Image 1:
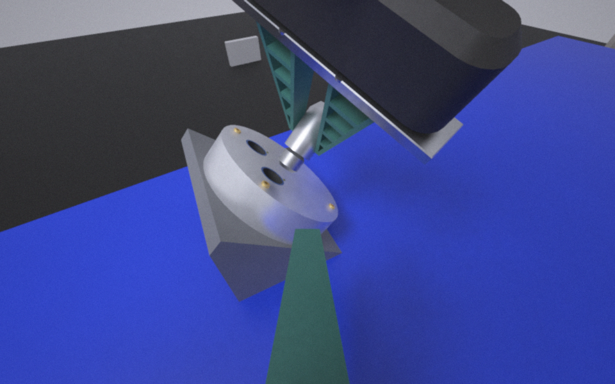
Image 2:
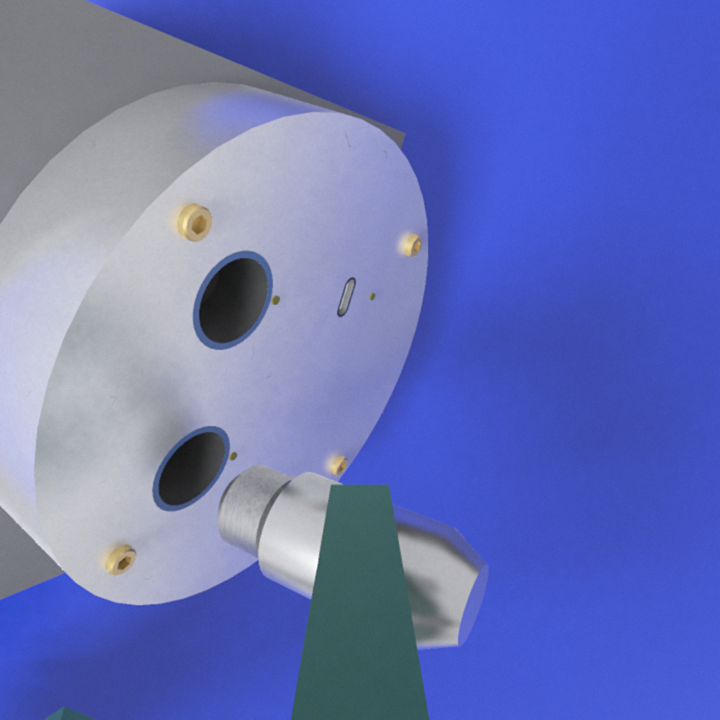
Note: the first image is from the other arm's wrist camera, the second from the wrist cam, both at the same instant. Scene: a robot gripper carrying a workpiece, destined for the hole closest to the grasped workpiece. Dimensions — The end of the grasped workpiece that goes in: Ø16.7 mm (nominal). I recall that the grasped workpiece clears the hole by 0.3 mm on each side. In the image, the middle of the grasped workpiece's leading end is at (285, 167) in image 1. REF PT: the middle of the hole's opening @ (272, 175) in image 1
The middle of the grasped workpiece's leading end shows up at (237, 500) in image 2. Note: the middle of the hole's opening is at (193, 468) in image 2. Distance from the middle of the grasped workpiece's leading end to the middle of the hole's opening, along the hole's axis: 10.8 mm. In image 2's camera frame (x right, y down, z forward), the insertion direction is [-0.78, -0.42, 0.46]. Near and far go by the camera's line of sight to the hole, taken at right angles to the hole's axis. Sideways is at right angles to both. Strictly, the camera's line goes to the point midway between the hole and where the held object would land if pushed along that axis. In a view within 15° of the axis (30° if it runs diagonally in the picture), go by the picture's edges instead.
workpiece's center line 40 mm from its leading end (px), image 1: (318, 121)
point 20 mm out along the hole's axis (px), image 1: (289, 155)
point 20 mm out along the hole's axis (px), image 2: (261, 520)
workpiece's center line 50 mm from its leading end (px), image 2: (467, 601)
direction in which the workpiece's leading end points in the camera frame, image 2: [-0.86, -0.24, 0.44]
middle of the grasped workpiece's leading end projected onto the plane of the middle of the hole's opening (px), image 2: (202, 473)
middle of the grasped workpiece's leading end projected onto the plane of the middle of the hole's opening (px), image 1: (277, 178)

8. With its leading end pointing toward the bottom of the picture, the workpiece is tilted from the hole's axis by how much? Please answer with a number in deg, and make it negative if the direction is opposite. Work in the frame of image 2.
11

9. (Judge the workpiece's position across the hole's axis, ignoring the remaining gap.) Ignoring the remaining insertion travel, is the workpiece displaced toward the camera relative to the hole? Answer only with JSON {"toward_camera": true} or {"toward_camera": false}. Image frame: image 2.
{"toward_camera": false}
